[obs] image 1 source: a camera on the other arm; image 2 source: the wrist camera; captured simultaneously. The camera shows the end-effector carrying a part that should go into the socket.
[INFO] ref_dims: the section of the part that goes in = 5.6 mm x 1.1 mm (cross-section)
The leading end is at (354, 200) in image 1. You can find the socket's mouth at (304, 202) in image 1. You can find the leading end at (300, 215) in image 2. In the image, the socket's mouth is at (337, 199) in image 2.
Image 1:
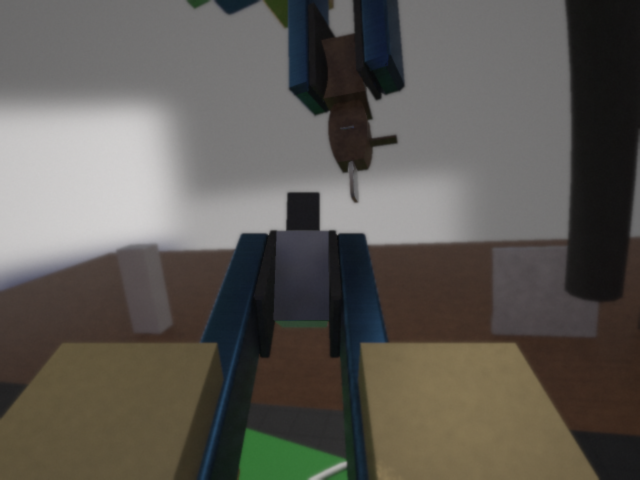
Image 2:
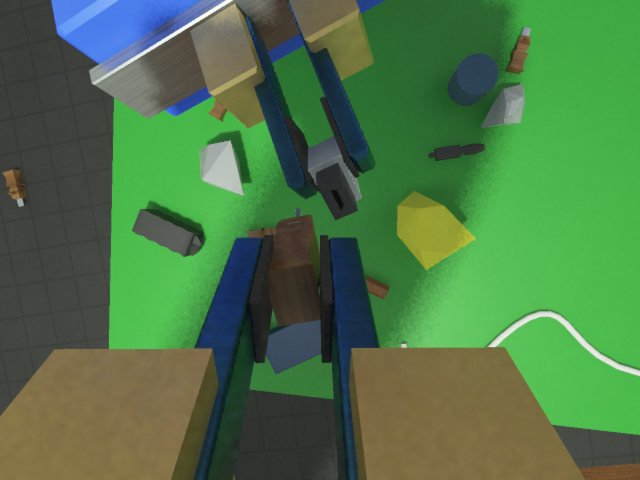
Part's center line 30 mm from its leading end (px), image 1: (347, 67)
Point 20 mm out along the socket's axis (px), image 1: (305, 116)
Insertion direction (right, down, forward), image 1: [0.00, 0.96, -0.29]
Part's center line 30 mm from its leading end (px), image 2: (295, 285)
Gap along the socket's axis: 0.3 mm
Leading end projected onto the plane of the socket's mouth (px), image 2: (300, 215)
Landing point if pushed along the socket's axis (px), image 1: (354, 201)
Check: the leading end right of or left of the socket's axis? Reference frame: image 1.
Right
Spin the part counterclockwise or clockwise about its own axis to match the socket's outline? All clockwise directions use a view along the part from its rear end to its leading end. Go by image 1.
Counterclockwise
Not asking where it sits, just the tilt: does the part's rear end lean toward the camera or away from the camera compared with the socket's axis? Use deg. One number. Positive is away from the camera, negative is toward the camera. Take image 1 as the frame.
-5
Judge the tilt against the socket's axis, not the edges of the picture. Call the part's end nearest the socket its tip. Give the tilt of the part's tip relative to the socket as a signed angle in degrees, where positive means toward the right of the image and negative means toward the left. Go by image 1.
+2°
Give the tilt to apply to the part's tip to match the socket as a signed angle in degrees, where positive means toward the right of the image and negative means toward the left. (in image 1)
-2°
